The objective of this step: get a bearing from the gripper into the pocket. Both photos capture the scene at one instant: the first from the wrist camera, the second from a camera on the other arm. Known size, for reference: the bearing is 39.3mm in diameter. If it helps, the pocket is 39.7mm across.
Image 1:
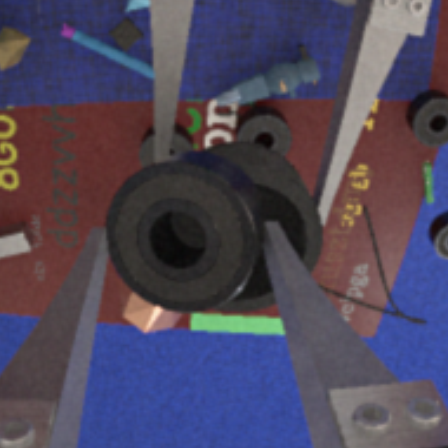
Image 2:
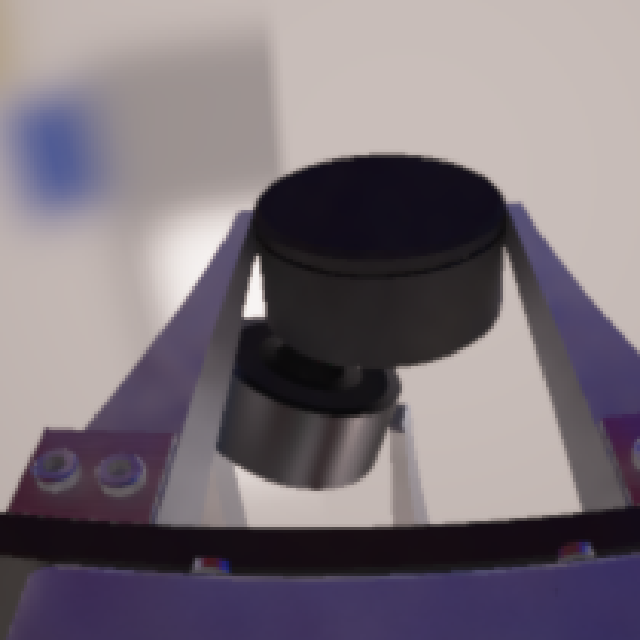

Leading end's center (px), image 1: [197, 221]
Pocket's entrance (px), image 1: [242, 244]
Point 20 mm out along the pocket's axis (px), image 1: [249, 279]
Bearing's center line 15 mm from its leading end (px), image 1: [181, 236]
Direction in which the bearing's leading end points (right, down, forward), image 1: [0.22, -0.22, 0.95]
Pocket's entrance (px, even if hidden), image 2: [382, 300]
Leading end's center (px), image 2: [310, 361]
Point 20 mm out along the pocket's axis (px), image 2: [385, 376]
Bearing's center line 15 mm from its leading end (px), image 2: [293, 420]
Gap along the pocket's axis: 8.6 mm
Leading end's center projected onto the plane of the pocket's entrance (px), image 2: [307, 327]
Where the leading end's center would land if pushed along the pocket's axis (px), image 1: [196, 209]
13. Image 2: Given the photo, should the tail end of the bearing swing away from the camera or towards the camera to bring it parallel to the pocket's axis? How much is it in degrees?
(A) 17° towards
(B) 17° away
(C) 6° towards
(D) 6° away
D
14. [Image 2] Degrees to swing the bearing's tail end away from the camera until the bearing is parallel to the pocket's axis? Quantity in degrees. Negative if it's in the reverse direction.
+6
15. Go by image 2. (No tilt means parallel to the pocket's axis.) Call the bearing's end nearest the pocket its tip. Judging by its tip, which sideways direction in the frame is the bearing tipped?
Right
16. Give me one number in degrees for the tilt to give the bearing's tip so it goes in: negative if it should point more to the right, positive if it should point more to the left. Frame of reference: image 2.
+19°
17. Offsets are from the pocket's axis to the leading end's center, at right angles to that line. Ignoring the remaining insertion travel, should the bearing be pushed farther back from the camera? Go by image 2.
Yes.
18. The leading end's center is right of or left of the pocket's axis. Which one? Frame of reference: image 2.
Left
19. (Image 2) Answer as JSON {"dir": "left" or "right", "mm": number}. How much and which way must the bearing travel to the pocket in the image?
{"dir": "right", "mm": 15.8}
